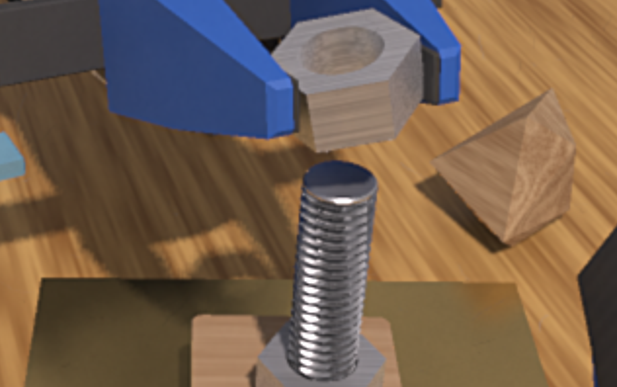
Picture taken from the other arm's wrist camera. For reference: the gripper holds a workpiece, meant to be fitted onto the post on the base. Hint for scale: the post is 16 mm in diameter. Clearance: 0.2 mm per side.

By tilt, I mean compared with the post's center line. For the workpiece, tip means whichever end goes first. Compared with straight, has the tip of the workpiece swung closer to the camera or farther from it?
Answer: farther
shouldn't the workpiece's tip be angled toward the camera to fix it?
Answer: yes
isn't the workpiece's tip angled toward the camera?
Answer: no
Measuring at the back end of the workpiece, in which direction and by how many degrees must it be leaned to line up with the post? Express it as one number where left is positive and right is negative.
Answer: -12°
